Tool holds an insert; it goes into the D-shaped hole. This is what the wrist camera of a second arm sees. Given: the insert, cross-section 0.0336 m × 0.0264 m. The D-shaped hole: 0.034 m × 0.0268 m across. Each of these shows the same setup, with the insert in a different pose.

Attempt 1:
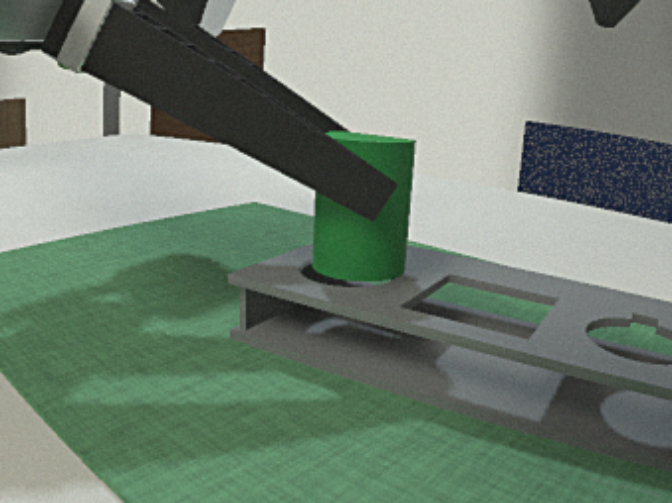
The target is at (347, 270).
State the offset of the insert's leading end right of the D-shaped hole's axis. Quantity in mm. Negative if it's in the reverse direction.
+4
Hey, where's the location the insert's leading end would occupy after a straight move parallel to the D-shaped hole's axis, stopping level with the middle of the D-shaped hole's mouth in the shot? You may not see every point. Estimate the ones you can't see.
(358, 273)
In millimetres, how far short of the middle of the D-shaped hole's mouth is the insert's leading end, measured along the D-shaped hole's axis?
3 mm

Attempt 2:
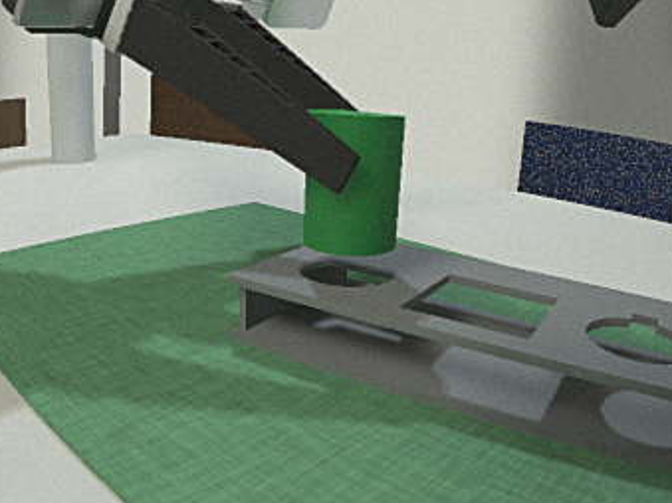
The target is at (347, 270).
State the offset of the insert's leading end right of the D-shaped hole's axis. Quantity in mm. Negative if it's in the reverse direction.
0
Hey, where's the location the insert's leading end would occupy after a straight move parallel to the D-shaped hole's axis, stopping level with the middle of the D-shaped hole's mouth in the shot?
(347, 270)
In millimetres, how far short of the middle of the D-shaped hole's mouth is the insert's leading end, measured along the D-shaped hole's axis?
11 mm

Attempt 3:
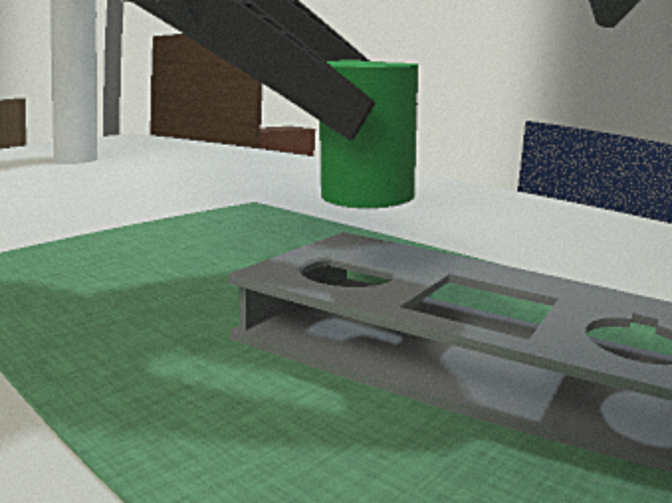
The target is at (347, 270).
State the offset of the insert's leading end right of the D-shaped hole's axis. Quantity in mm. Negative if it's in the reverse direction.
+6
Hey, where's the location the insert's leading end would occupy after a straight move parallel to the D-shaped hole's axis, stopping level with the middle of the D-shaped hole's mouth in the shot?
(363, 269)
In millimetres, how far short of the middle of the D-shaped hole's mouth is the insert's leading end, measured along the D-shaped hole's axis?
28 mm

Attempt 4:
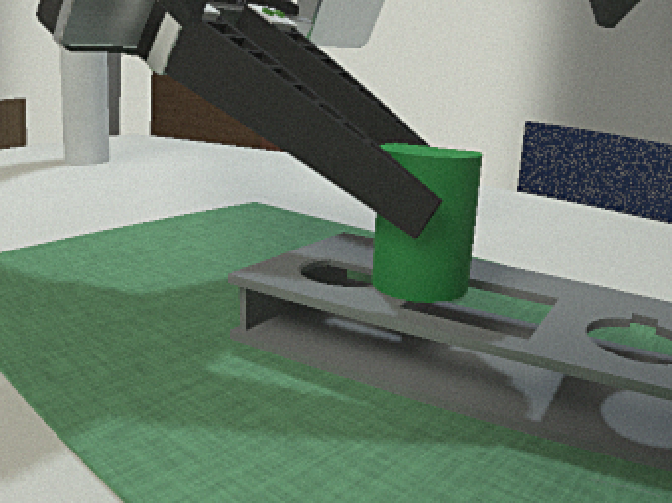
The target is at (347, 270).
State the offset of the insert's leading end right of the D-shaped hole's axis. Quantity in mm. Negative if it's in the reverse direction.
+26
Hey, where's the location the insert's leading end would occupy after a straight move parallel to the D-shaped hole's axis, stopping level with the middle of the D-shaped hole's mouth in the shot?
(419, 286)
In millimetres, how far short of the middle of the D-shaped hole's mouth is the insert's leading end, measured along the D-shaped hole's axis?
1 mm

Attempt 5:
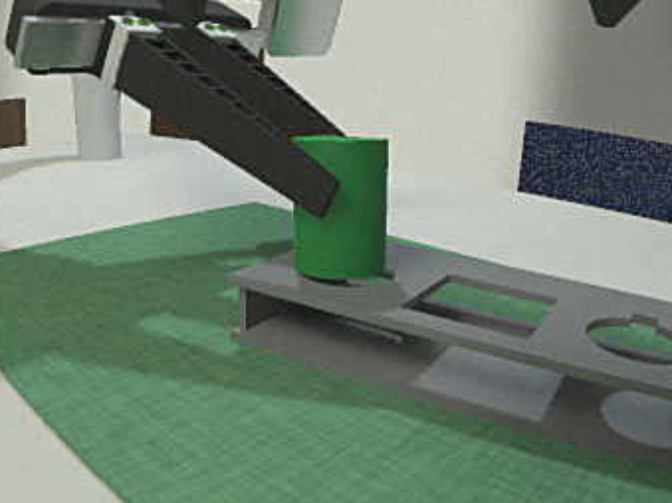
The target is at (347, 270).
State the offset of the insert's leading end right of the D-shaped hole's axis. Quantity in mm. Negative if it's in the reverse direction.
-3
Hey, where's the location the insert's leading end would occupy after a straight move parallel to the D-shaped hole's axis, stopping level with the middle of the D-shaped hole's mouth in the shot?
(340, 269)
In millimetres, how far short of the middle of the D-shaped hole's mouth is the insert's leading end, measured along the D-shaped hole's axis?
1 mm

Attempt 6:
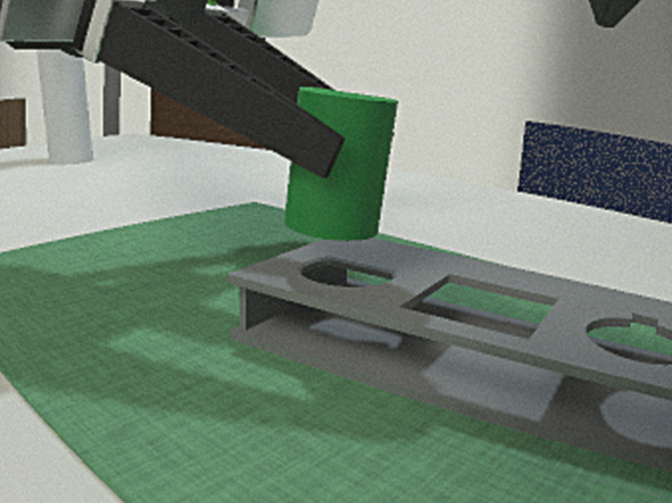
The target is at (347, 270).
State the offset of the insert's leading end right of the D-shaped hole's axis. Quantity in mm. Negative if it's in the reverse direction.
-7
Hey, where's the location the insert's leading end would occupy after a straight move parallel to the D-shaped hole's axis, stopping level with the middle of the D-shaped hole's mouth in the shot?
(329, 271)
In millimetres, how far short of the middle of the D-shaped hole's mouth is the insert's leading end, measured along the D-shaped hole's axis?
17 mm
